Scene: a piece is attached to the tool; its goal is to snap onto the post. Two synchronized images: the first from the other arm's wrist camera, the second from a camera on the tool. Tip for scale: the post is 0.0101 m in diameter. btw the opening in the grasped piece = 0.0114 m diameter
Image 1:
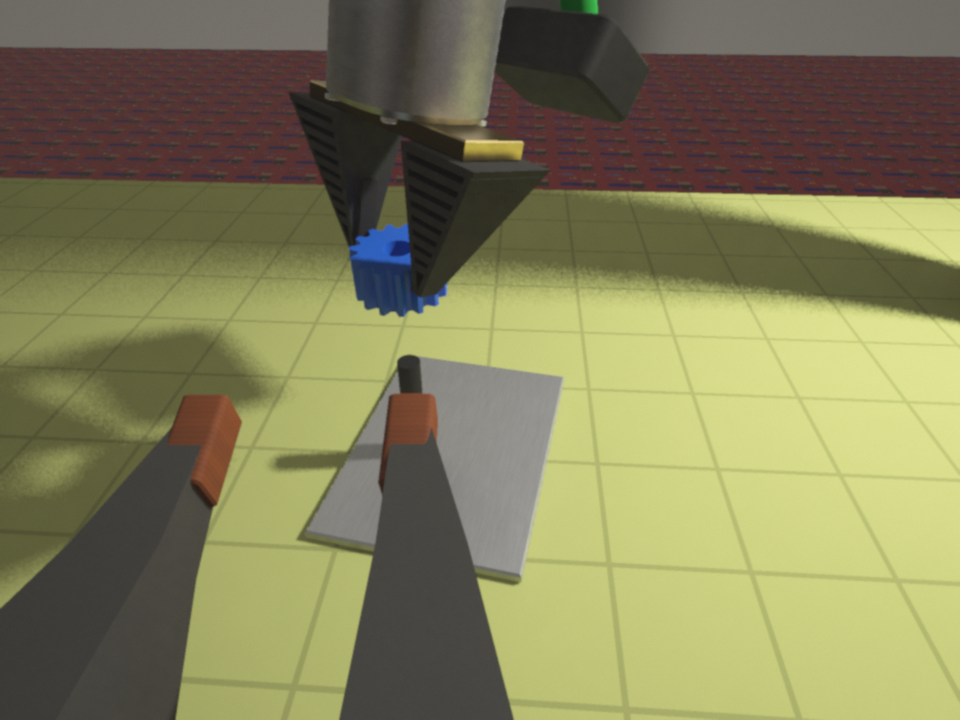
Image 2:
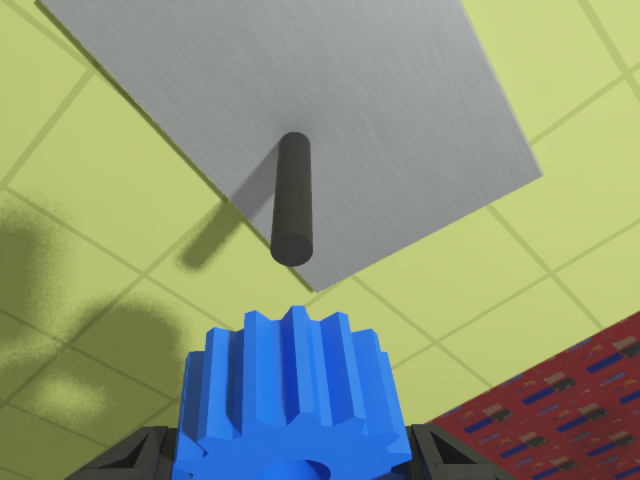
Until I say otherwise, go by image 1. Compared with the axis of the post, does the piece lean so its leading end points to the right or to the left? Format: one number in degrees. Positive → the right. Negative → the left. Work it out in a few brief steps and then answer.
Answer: Leading end at [401, 288]
10 mm back along its center line: [399, 267]
If it were straight, that would be at [399, 266]
The difference has a component of 0.4 px to the left
At about 2.62 px/mm, that's 0.4 / 2.62 = 0.2 mm
Its tail end leans asin(0.2 / 10) = 1° that way, so its leading end points to the right
Answer: 1
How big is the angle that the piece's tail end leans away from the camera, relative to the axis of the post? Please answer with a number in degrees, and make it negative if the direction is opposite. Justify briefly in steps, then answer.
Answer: If it were straight, the piece would be seen about 60° from end-on
It's seen about 55° from end-on
Its tail end leans 60 - 55 = 5° nearer to the camera, so its leading end points further from the camera
Answer: -5
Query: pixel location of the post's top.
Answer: [408, 361]
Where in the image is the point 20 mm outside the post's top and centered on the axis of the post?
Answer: [405, 322]
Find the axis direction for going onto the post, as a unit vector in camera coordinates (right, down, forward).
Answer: [0.00, 0.80, 0.59]
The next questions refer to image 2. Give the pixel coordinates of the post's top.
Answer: [291, 250]
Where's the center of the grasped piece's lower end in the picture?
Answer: [287, 374]
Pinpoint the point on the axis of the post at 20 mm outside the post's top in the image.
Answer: [289, 311]
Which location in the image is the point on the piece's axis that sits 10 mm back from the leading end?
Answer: [290, 425]
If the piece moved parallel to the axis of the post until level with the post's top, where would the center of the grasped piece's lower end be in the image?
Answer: [291, 250]
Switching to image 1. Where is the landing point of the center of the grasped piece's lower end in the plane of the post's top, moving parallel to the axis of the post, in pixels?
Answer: [408, 361]
